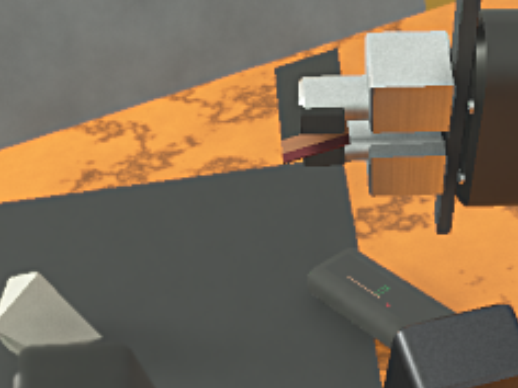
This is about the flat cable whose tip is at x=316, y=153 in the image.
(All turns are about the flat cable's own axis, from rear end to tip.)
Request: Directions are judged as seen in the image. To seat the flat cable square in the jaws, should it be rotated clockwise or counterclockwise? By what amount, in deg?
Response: clockwise, 18°
